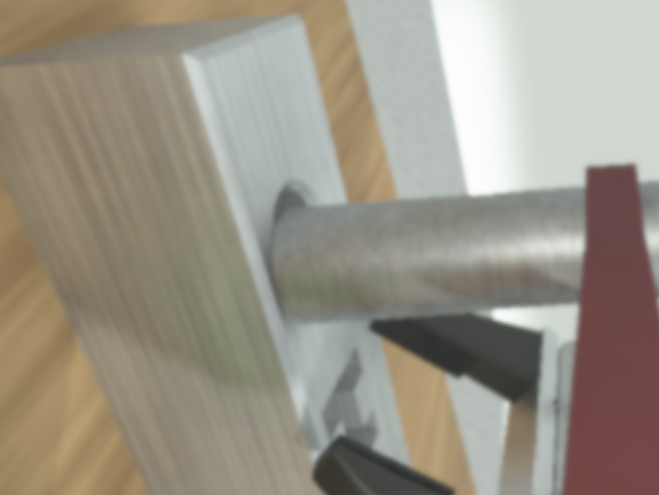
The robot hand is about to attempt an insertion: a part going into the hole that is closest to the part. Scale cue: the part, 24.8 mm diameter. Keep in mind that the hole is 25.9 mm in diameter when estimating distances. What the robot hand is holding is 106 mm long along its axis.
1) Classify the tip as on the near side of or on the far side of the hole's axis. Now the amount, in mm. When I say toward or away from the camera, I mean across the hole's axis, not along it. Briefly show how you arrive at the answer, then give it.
Tip at (300, 266), hole at (303, 246)
Gap along the axis ≈ 1.1 mm
Pushed straight in, it lands at (295, 266)
Its miss has a component of 10.4 px to the near side
Scale that way ≈ 1.95 px/mm
Offset = 10.4 / 1.95 = 5.3 mm
So: 5.3 mm to the near side
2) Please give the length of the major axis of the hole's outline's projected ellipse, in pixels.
119
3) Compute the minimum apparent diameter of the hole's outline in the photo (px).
49
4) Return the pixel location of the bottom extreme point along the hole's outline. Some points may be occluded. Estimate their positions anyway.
(309, 305)
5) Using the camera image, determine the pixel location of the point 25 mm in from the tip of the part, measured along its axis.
(418, 257)
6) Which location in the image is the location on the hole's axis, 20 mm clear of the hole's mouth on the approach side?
(394, 239)
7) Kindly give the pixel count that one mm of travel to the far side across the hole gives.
1.9
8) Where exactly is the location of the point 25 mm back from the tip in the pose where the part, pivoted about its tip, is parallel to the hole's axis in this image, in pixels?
(418, 257)
